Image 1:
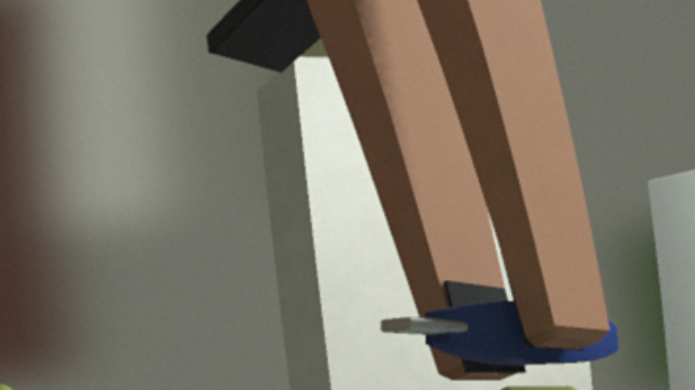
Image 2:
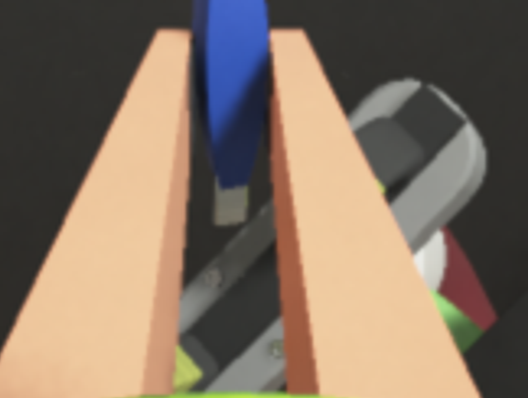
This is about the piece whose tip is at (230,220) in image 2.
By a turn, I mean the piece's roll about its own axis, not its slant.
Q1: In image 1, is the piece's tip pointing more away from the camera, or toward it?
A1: toward
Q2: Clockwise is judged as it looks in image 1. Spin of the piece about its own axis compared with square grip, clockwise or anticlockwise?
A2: clockwise
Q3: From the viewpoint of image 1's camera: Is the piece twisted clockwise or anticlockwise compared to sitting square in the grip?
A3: clockwise
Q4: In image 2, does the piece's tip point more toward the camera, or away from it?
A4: away
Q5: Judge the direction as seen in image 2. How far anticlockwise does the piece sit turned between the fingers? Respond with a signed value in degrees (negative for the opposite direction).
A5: 16
